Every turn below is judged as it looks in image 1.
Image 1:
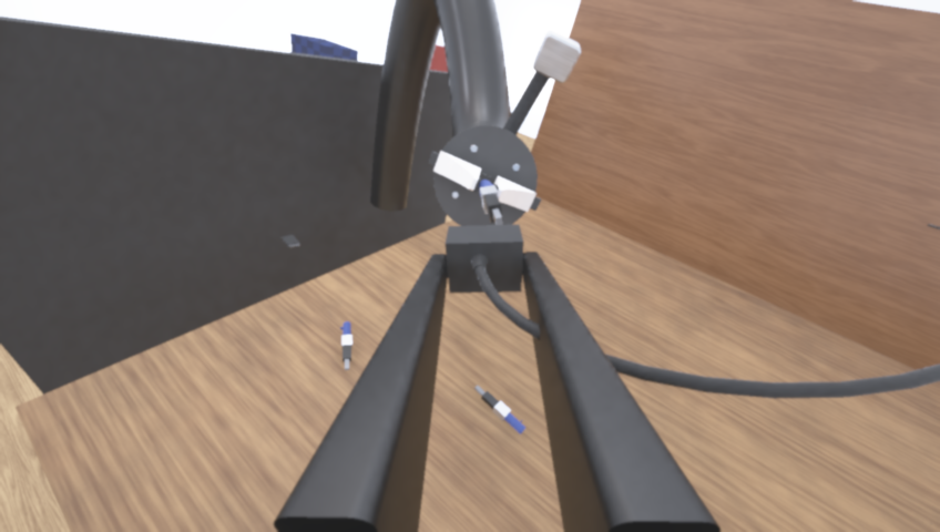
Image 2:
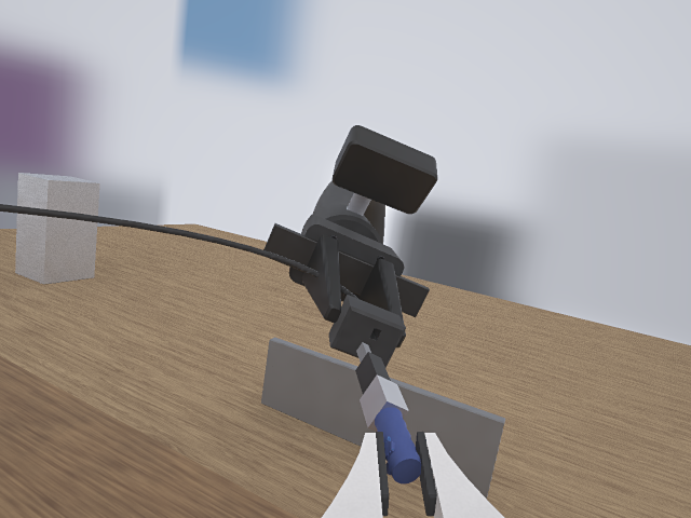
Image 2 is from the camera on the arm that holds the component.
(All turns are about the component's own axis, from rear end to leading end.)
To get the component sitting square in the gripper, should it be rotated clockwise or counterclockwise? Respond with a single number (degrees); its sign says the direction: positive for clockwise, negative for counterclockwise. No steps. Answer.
+32
